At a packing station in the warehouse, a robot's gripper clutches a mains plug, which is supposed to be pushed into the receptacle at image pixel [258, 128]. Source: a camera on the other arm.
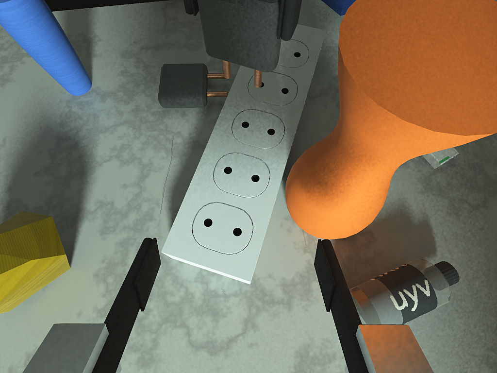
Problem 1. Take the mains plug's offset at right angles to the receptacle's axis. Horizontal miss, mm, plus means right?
-10.5 mm
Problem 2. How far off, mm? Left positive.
10.5 mm
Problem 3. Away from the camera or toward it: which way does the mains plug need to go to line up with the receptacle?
toward
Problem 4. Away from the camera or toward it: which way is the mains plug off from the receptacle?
away
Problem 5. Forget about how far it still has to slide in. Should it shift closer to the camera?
Yes
